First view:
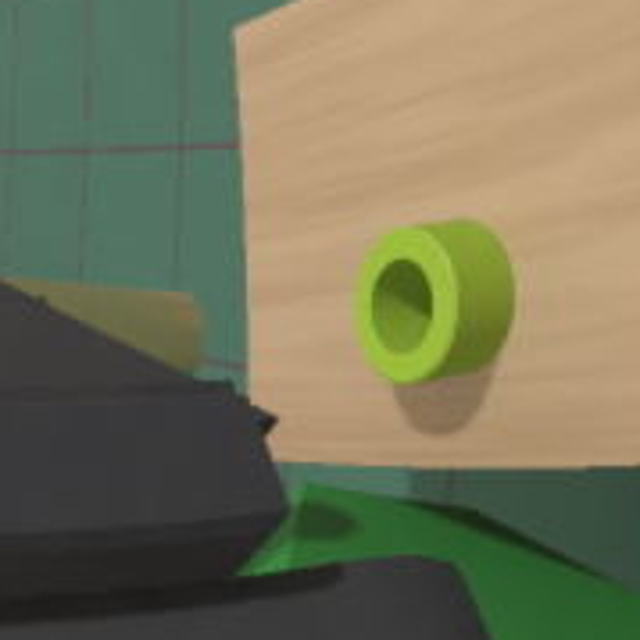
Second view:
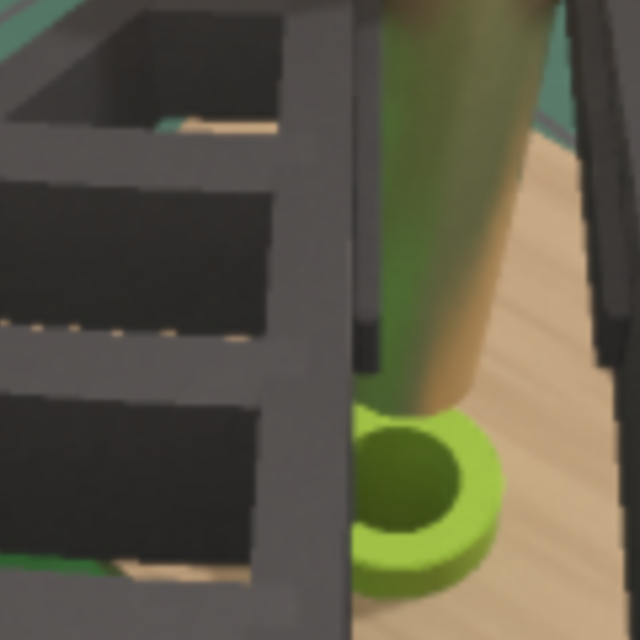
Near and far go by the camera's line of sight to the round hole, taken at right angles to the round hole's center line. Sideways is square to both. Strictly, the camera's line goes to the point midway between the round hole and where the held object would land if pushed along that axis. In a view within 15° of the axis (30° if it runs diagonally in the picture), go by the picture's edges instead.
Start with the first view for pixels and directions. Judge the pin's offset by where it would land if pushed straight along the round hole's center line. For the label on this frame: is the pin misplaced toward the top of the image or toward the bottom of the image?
Bottom
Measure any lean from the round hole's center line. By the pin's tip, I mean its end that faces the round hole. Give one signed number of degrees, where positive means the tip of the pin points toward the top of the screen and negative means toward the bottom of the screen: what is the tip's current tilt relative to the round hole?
-8
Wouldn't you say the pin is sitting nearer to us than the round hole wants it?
Yes
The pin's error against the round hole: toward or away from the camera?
Toward
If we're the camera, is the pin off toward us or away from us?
toward us
